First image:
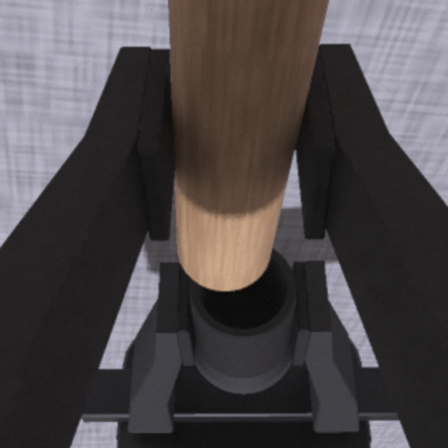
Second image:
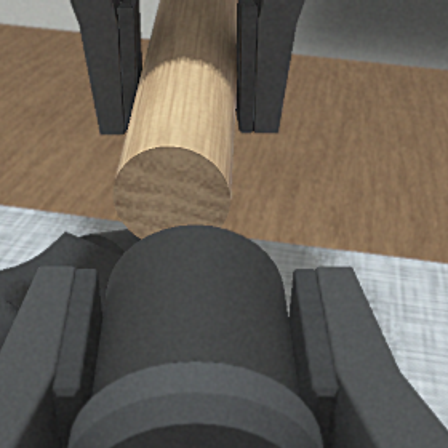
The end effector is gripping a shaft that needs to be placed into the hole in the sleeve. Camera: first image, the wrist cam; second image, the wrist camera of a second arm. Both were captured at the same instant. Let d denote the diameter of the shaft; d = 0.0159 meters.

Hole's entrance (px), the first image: (242, 286)
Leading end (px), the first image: (224, 246)
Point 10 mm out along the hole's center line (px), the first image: (242, 262)
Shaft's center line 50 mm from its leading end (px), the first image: (243, 44)
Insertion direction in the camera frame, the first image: [0.03, 0.61, 0.79]
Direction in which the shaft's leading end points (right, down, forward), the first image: [-0.03, 0.57, 0.82]
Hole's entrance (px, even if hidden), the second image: (195, 299)
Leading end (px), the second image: (171, 199)
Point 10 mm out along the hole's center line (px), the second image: (195, 251)
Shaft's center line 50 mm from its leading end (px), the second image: (194, 44)
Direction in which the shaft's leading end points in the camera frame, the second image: [-0.06, 0.71, -0.70]
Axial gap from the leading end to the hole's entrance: 19.7 mm
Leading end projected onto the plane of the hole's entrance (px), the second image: (167, 287)
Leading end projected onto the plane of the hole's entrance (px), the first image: (226, 295)
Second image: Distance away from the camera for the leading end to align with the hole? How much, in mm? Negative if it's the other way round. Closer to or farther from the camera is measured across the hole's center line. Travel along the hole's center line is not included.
1.7
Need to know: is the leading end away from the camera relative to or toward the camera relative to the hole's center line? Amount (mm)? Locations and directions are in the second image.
Toward, 1.7 mm
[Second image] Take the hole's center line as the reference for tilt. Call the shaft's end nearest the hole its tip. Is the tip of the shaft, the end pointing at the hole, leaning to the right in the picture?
No
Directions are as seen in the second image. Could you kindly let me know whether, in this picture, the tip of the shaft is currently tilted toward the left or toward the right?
The tip is tilted toward the left.
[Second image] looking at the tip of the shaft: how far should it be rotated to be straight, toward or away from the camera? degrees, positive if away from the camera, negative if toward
-3°
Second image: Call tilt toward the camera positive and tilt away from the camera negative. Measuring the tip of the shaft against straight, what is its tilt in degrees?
-3°
